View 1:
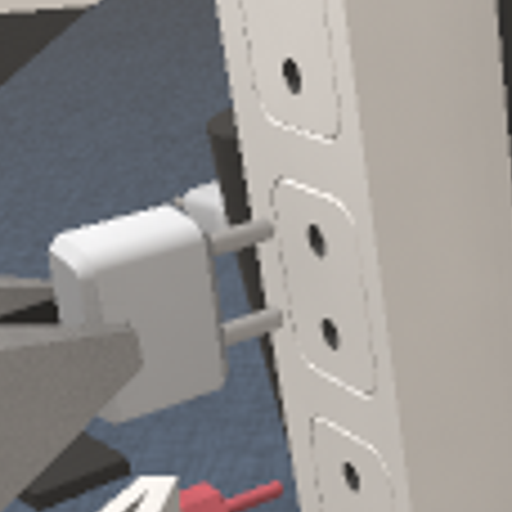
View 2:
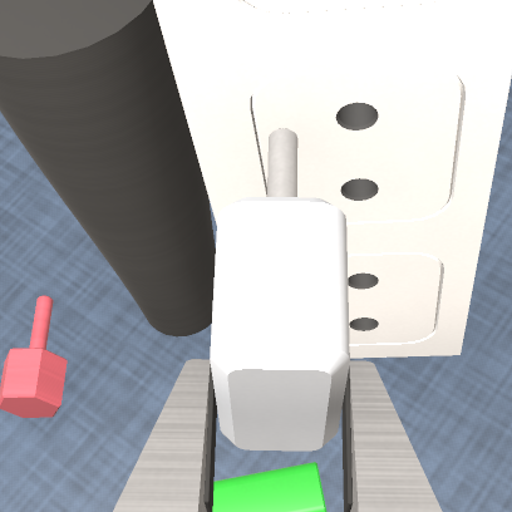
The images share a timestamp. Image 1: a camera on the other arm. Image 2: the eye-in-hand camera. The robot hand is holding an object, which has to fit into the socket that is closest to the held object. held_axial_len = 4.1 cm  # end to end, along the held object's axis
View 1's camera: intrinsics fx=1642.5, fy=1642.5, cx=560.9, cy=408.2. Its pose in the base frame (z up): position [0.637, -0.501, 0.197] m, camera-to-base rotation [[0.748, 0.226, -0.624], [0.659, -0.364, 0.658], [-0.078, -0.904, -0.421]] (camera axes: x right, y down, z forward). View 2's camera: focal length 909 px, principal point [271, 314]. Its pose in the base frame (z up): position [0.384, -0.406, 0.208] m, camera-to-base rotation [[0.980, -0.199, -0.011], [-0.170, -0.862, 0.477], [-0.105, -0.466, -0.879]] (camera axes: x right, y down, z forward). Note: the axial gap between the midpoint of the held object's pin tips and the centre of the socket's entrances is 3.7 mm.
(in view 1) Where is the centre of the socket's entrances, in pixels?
[323, 288]

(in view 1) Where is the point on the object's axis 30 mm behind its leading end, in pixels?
[132, 317]

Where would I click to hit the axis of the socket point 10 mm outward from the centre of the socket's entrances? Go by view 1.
[277, 302]

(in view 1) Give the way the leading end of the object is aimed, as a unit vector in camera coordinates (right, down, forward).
[0.79, -0.31, 0.53]

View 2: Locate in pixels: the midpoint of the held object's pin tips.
[282, 173]

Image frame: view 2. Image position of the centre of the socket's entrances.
[358, 155]

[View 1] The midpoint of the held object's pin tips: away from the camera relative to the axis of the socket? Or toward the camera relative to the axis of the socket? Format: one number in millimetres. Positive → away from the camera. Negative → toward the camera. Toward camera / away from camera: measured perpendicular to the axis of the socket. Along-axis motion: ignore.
10.9

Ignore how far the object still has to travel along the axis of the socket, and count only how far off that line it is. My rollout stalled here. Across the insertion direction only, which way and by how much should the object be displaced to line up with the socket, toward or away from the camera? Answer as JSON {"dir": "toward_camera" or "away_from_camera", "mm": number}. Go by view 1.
{"dir": "toward_camera", "mm": 10.9}

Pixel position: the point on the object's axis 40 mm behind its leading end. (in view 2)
[279, 406]

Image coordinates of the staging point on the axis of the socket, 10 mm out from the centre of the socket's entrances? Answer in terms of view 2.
[360, 206]

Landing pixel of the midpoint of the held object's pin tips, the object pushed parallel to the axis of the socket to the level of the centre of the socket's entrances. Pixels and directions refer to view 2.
[283, 154]

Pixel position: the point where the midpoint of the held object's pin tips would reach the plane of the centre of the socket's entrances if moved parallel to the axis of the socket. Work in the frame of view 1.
[291, 267]

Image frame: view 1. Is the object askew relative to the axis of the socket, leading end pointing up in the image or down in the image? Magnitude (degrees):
0°

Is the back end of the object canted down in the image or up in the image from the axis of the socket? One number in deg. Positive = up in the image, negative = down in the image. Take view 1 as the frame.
0

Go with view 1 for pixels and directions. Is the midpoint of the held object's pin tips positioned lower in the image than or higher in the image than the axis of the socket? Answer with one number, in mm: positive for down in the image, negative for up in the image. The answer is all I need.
-5.5

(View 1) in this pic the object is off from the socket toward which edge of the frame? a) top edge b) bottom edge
a

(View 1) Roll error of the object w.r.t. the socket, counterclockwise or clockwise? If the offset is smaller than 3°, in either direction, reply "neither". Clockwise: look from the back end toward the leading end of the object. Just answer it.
clockwise

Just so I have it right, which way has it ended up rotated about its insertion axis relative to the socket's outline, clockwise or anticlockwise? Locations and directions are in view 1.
Clockwise

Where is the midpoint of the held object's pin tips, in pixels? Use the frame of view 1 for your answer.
[274, 273]
